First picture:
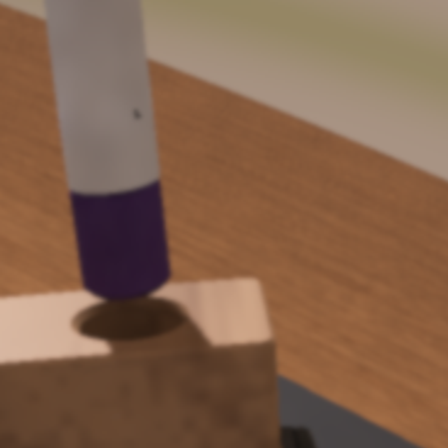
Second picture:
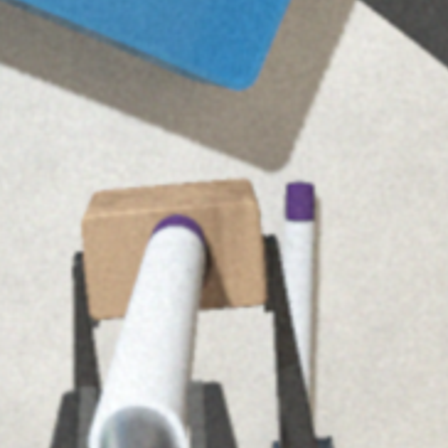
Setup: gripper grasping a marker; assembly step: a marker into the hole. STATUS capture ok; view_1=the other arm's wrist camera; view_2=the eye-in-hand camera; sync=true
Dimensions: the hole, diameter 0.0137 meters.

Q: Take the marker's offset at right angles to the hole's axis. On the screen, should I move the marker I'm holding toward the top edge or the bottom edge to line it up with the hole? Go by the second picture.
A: bottom

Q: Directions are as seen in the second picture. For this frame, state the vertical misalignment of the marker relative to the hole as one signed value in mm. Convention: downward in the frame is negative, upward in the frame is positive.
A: +5 mm

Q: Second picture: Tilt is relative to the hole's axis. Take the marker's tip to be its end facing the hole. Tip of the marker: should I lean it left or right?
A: Left.

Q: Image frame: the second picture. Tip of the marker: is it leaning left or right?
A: Right.
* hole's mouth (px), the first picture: (129, 317)
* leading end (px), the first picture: (127, 286)
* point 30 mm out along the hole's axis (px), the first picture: (110, 92)
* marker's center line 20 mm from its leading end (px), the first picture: (109, 142)
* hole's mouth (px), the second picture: (180, 261)
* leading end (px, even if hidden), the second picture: (178, 240)
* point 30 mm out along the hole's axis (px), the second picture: (180, 294)
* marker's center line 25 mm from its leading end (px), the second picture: (172, 266)
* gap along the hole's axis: 2 mm
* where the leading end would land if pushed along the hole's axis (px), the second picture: (178, 238)
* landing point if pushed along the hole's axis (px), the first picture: (129, 303)
